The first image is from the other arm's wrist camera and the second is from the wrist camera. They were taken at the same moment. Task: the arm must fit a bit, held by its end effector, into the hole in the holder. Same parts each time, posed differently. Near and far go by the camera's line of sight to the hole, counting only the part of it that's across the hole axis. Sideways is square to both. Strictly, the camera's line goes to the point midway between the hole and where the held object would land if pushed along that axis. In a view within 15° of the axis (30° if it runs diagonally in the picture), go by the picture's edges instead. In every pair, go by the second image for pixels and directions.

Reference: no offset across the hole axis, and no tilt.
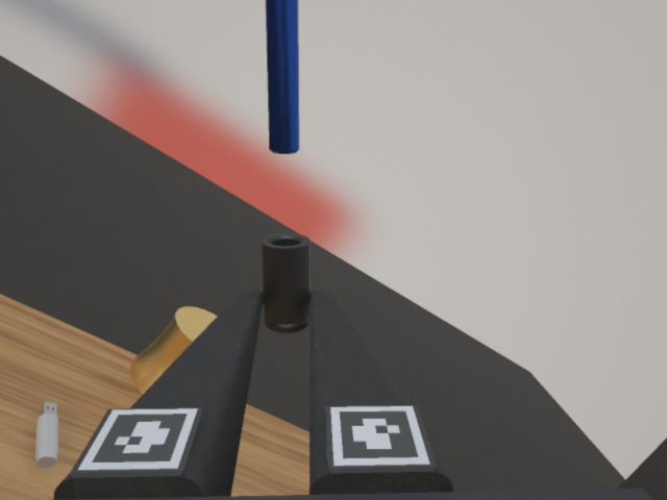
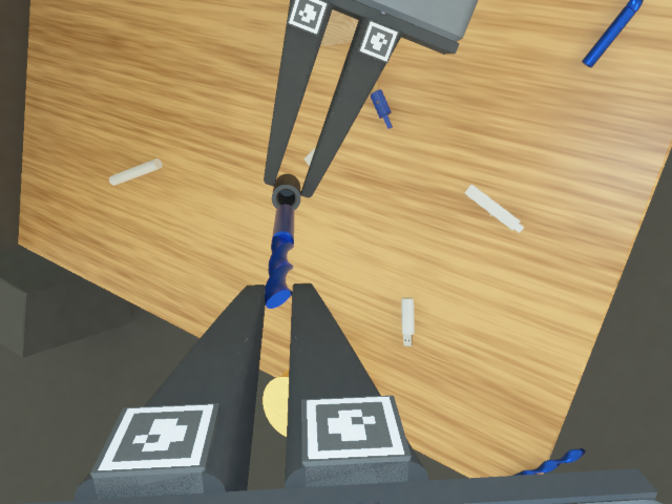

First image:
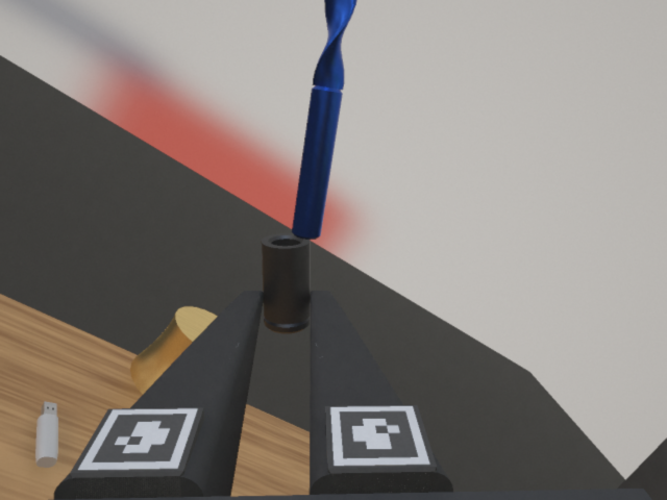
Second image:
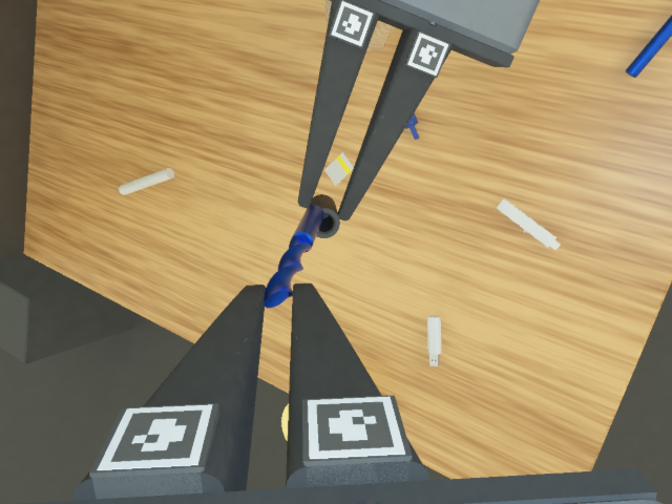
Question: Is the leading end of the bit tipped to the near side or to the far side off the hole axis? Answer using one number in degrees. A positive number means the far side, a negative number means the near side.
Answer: 1
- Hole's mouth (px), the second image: (324, 223)
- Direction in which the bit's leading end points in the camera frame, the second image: [0.08, -0.33, 0.94]

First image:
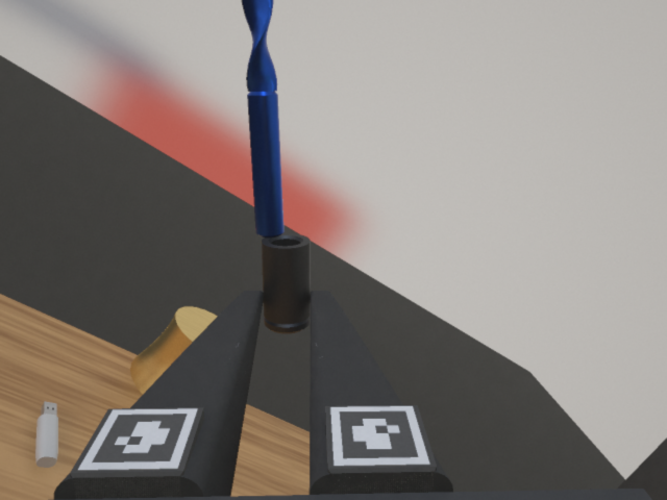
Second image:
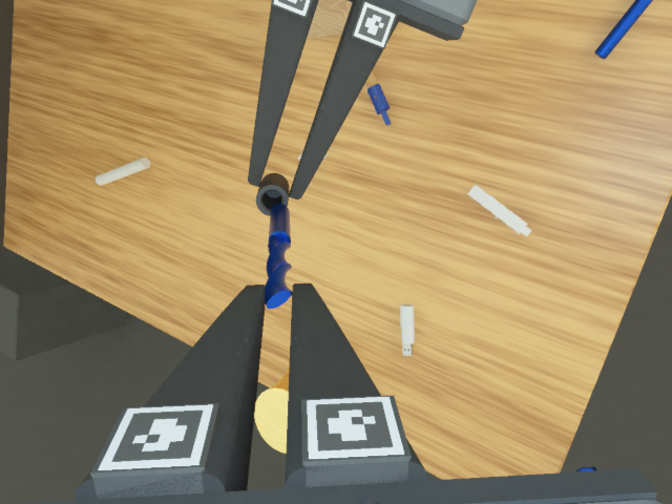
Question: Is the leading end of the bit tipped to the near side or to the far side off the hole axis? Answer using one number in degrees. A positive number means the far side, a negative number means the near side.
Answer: 0
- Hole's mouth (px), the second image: (272, 200)
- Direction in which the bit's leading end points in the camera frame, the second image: [-0.09, -0.34, 0.94]

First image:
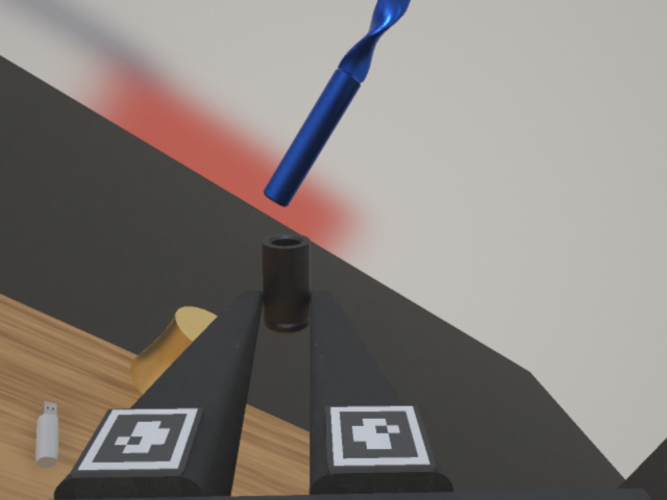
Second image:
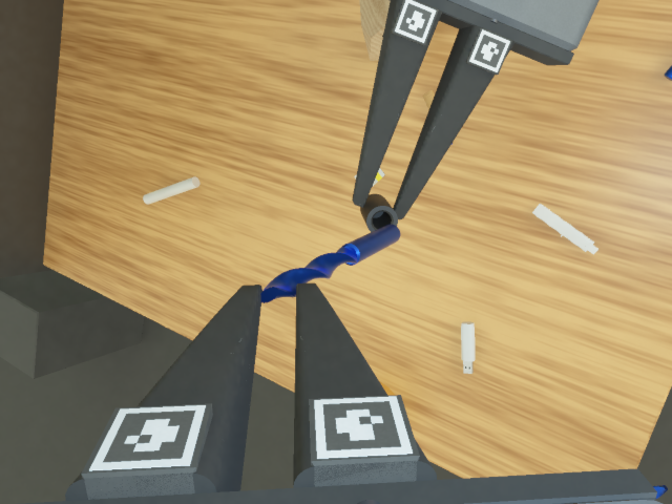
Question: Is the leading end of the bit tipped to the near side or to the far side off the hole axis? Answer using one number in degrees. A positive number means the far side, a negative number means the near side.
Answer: 21
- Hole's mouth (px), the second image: (382, 221)
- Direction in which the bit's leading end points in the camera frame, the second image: [0.48, -0.22, 0.85]
